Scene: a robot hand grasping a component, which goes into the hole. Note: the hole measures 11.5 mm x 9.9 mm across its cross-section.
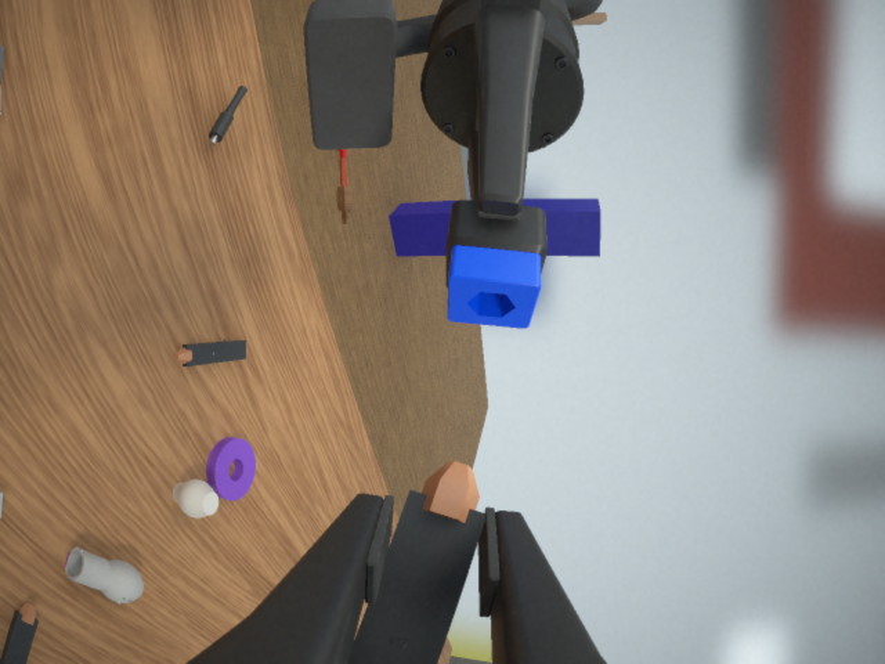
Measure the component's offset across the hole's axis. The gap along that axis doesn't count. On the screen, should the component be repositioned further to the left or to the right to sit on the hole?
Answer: It should be repositioned further to the right.

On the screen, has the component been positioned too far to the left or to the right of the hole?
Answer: It has been positioned too far to the left.

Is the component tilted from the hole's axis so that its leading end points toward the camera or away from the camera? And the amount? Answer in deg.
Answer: 2° away

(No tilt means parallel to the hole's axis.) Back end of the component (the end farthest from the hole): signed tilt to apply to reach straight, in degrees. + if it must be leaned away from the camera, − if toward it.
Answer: 2°
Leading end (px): (460, 465)
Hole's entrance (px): (491, 305)
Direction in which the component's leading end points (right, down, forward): [0.31, -0.81, 0.50]
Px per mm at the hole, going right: 4.3
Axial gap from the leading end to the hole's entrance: 38 mm
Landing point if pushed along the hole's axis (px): (476, 304)
